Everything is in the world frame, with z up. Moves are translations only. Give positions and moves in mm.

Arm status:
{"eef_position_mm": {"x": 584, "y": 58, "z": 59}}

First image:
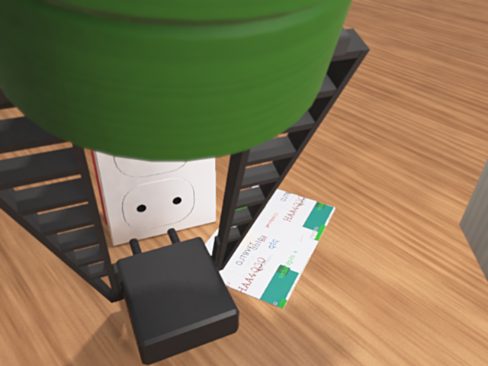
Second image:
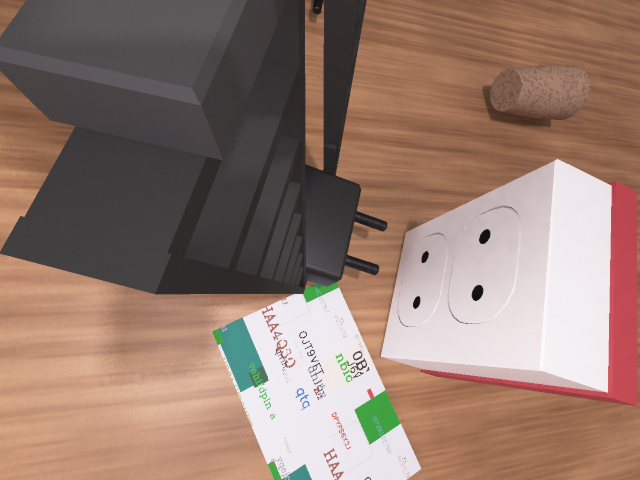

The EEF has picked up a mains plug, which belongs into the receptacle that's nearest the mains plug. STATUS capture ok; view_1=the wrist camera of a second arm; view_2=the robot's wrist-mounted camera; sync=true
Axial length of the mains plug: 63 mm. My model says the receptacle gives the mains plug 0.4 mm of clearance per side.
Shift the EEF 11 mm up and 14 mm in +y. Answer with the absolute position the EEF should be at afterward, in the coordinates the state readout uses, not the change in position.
{"x": 584, "y": 72, "z": 70}
